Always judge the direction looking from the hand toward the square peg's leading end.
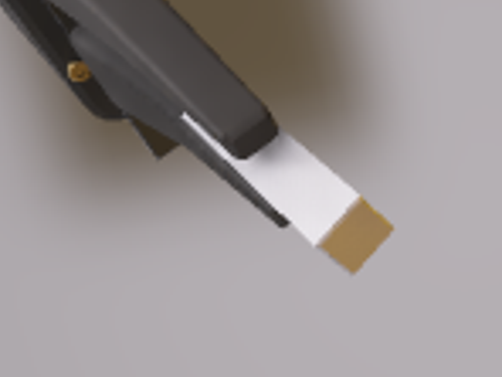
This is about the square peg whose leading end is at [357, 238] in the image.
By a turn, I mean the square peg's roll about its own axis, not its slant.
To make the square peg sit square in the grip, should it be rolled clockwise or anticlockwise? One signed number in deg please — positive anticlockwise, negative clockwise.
14
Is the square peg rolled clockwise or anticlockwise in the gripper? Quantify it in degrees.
Clockwise, 14°
